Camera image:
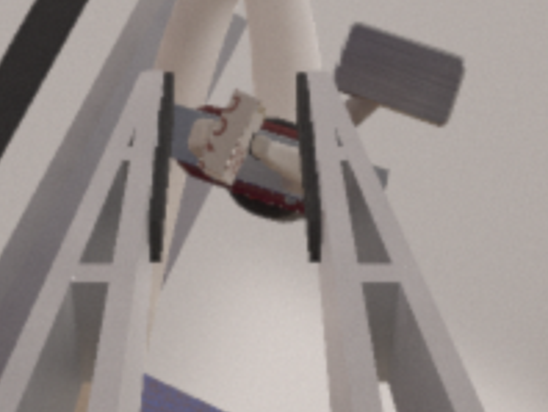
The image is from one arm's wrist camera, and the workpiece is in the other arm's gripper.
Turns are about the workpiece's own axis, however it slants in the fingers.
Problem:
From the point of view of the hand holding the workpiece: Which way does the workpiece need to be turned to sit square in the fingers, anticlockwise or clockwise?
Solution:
clockwise
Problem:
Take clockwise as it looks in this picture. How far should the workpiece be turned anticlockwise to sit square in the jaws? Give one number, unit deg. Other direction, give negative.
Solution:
9
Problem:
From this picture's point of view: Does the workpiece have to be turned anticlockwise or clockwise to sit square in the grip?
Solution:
anticlockwise
